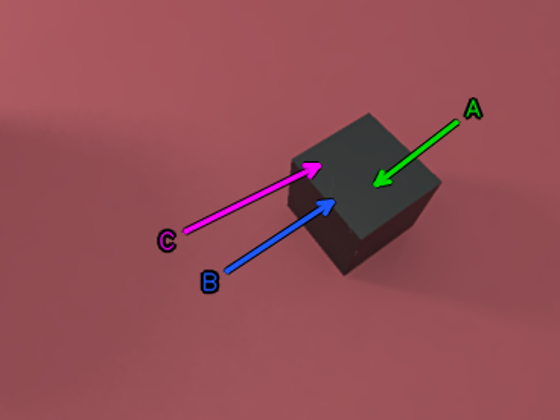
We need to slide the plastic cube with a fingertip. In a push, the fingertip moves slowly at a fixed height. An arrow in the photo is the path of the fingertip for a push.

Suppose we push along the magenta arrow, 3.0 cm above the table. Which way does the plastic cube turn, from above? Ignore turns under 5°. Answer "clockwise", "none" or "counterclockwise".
clockwise
